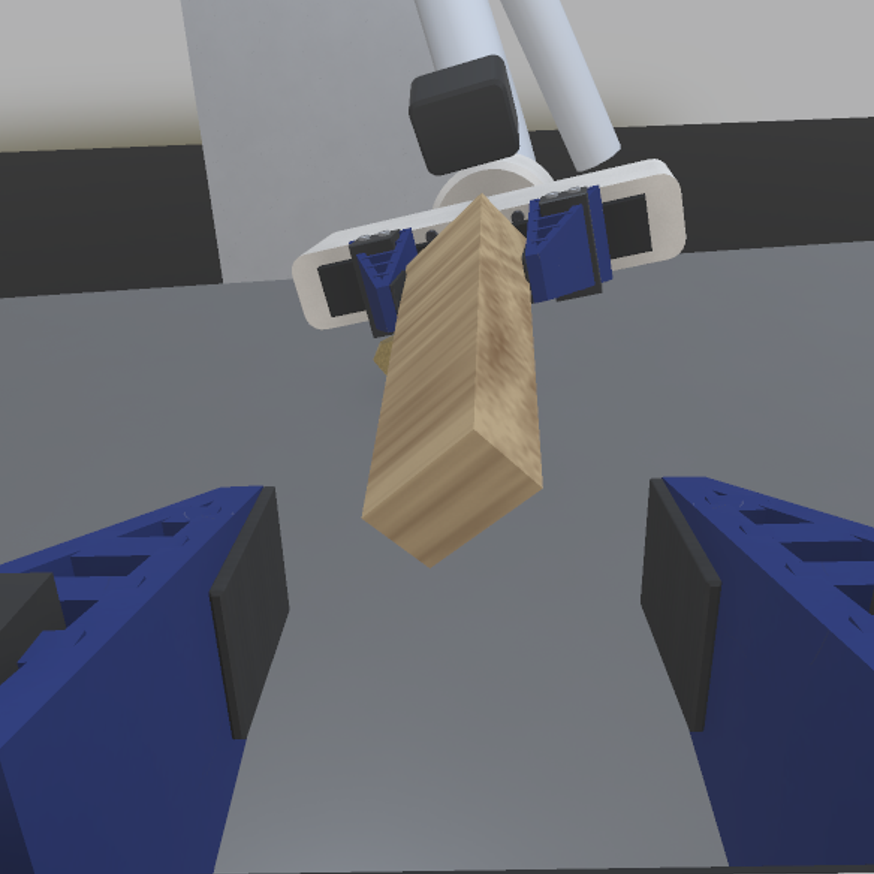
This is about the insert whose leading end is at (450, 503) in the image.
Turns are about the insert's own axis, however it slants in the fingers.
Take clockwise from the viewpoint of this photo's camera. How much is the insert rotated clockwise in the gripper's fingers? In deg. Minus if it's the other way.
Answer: -30

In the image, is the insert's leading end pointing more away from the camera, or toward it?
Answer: Toward

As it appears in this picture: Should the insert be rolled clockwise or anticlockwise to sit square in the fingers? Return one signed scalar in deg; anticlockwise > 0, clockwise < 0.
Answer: -30
